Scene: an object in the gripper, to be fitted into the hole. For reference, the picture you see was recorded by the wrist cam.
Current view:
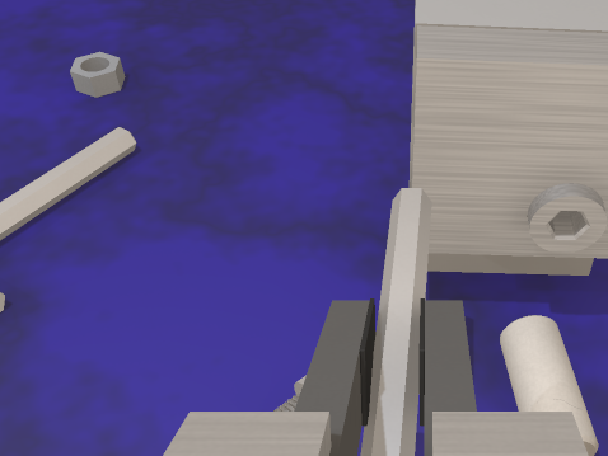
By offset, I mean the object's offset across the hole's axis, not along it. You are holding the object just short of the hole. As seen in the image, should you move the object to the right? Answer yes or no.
Yes
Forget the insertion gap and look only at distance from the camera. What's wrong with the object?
Too close to the camera.
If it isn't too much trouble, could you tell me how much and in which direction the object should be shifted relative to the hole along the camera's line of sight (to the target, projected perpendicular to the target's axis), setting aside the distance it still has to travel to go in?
17.0 mm away from the camera
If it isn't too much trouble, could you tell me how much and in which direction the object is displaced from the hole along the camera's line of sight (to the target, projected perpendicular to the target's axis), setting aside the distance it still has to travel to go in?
17.0 mm toward the camera
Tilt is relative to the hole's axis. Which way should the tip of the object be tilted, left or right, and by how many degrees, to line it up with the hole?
Left, 3 degrees
